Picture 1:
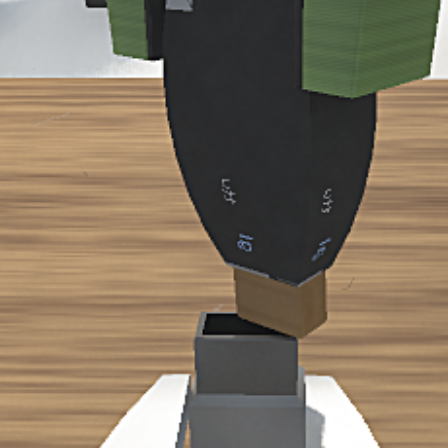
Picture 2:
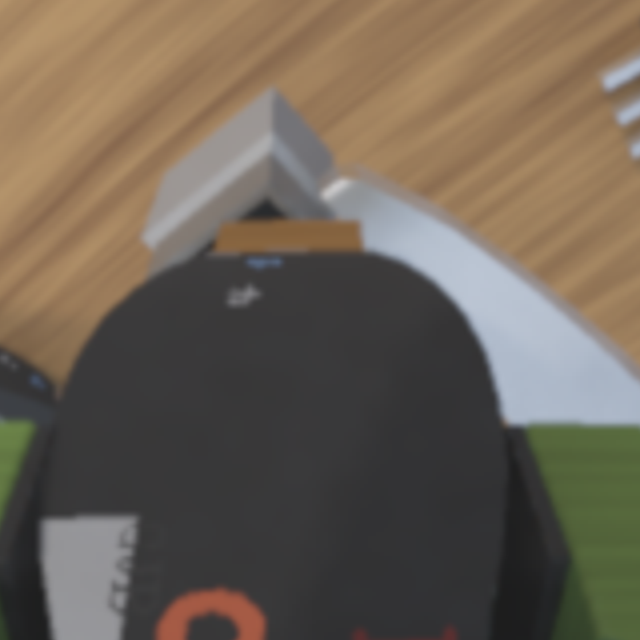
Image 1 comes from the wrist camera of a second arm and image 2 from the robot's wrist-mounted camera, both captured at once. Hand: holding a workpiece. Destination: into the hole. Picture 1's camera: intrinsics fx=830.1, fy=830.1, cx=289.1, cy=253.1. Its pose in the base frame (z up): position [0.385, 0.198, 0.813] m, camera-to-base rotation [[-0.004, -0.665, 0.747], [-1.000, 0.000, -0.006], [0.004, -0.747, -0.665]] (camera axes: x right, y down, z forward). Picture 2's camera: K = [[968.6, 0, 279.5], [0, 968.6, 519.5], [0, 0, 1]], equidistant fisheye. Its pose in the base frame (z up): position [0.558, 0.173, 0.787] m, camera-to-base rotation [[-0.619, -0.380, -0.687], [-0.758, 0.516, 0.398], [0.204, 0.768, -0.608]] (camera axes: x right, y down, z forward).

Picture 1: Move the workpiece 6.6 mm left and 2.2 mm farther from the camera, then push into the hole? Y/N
No. Tilt the workpiece's back end 3° right, pivoting on its tip. Turn it 37° counterclockwise, as seen from its back end. Then make that move, and guide it straight in.
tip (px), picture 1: (281, 319)
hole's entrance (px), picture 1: (247, 324)
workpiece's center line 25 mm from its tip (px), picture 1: (274, 196)
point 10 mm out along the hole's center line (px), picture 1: (246, 277)
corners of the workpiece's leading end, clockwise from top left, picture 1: (239, 317), (263, 302), (324, 322), (301, 339)
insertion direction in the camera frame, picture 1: [0.00, 0.92, 0.40]
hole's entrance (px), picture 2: (237, 265)
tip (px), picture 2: (291, 249)
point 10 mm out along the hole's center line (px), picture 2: (233, 300)
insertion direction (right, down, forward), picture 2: [0.00, -0.61, 0.79]
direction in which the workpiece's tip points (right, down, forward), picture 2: [0.03, -0.64, 0.77]
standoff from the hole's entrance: 2.0 mm
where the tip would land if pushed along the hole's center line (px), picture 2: (291, 243)
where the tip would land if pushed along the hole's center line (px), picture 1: (281, 329)
